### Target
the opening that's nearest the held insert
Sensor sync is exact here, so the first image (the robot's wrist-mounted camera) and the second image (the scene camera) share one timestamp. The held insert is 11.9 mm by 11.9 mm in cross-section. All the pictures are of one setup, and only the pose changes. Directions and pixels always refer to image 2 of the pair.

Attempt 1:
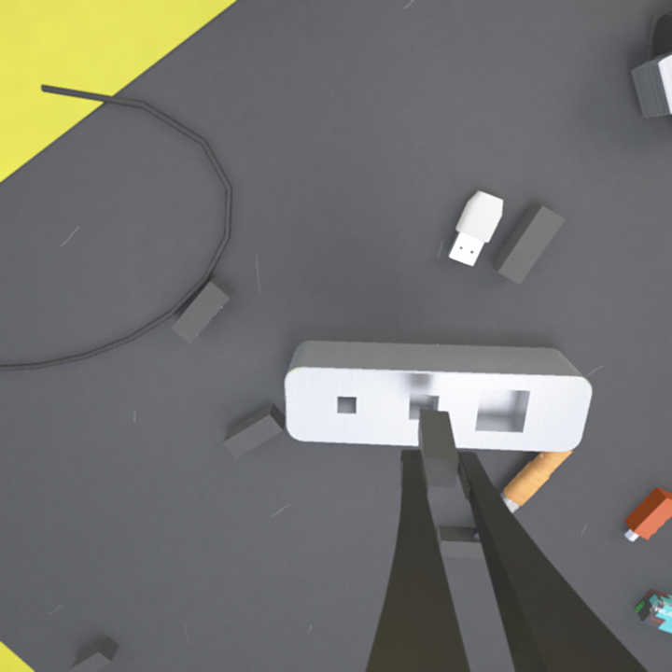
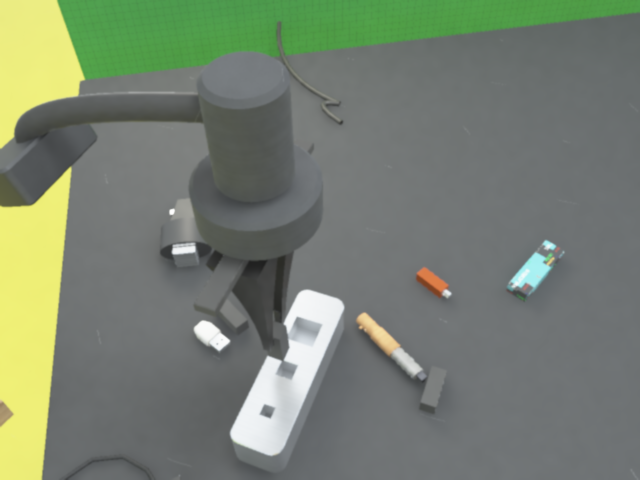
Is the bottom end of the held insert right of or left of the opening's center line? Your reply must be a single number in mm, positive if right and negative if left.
-3.9

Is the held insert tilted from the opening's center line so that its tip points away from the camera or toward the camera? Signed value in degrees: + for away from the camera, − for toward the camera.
3

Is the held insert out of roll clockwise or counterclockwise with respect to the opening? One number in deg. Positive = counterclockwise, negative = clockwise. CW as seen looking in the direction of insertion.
0
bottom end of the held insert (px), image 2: (279, 352)
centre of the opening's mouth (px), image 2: (286, 369)
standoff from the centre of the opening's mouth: 20.4 mm

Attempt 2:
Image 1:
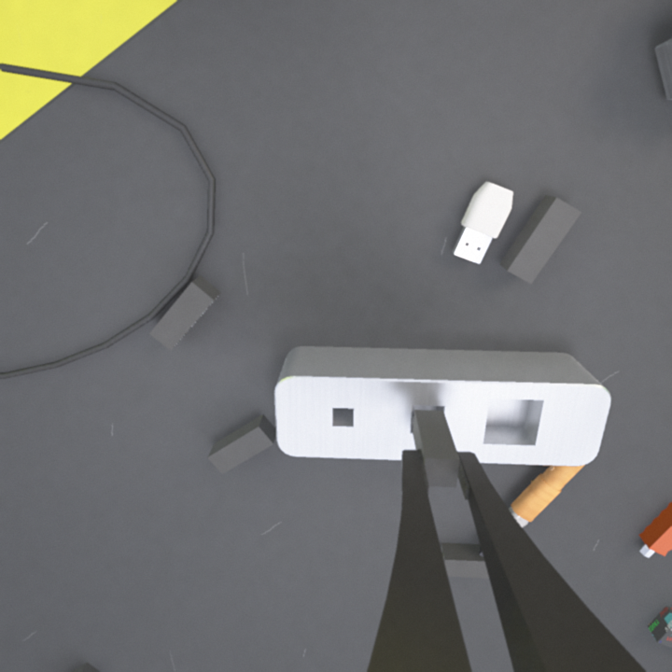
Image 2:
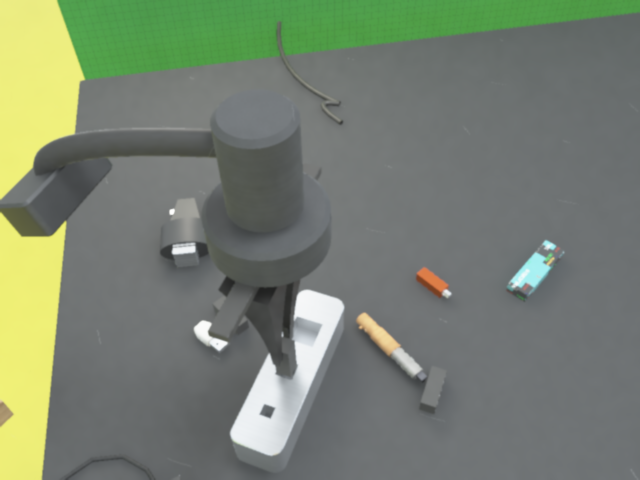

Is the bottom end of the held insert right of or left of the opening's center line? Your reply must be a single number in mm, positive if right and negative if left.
0.0

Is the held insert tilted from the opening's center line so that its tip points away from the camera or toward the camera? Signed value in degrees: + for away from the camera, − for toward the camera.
0

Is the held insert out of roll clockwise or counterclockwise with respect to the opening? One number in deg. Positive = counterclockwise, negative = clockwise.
0
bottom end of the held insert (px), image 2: (286, 368)
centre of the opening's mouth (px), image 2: (286, 369)
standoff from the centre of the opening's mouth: 2.2 mm
